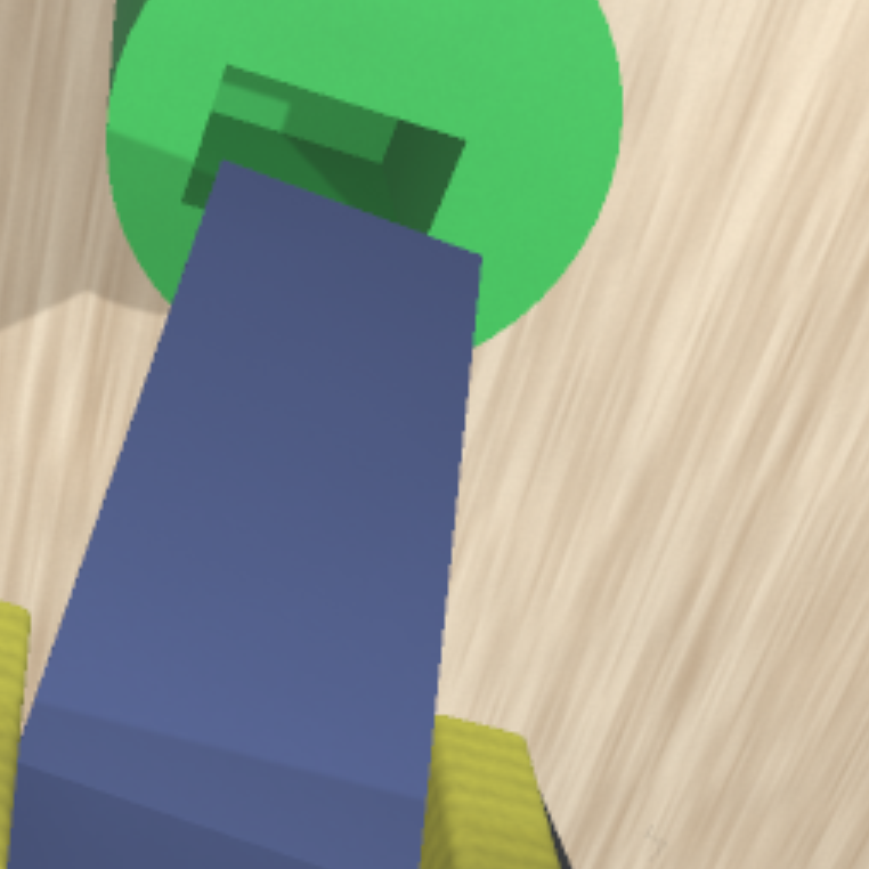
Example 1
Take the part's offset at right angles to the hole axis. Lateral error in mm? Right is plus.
-1.8 mm
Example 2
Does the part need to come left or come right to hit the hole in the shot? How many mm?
Right, 1.8 mm
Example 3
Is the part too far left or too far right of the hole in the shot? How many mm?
Left, 1.8 mm
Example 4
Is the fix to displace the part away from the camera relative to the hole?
No
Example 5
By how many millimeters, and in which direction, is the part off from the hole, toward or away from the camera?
1.0 mm away from the camera
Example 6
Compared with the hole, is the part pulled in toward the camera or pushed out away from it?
Pushed out
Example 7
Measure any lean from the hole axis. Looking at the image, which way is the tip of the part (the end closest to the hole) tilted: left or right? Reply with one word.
right
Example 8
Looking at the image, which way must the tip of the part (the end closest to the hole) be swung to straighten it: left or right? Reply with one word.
left
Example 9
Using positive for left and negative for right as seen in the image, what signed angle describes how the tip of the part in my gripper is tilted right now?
-11.5°
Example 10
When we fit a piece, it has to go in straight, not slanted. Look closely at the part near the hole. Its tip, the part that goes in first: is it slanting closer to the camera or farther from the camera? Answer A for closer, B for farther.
A
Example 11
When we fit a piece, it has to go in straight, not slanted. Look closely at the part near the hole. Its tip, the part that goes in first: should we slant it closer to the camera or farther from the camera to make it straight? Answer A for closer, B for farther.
B
